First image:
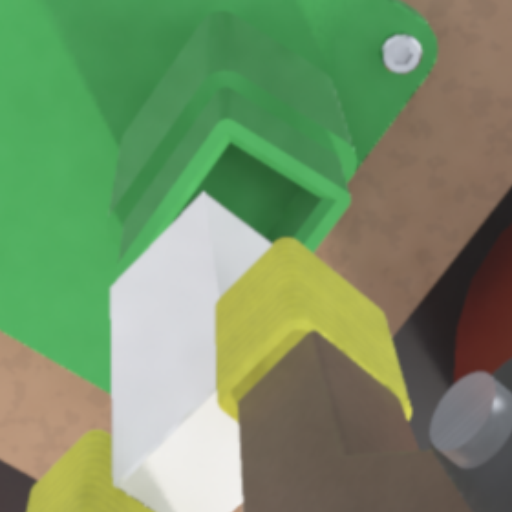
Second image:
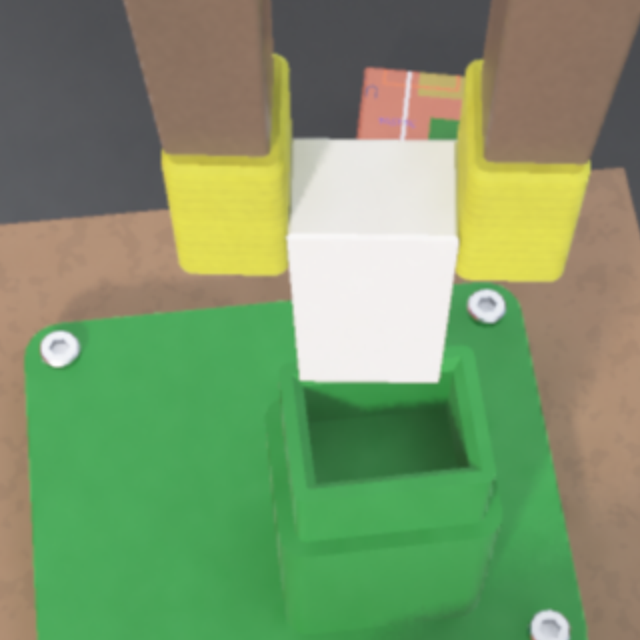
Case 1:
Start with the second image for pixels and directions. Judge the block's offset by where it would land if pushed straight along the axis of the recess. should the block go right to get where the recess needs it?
yes

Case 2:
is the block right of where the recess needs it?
no

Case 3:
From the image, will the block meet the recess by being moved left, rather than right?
No

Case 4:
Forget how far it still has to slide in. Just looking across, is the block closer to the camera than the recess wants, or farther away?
farther away

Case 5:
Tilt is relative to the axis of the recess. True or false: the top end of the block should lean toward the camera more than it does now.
False

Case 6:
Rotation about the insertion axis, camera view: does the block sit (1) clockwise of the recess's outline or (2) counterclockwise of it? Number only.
1

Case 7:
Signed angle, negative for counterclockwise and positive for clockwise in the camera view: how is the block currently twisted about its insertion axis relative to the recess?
8°
